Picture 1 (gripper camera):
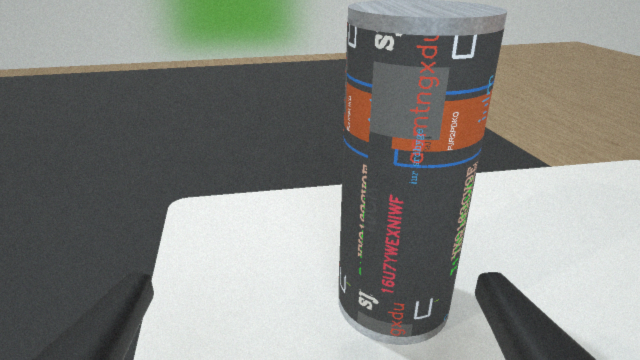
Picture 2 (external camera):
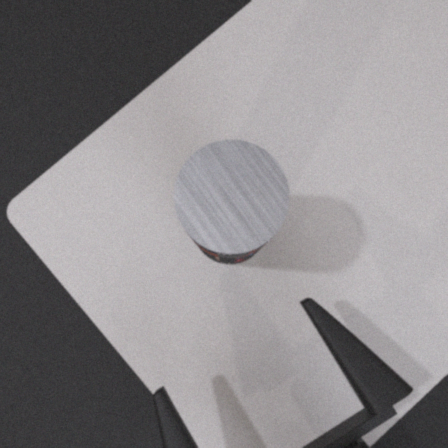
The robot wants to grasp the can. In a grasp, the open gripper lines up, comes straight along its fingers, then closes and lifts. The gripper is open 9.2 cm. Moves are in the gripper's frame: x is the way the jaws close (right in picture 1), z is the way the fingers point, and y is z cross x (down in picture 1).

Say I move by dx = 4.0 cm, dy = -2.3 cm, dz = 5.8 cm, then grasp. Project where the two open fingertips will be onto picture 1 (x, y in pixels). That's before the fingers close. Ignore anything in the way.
(298, 133) and (541, 133)

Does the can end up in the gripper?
Yes
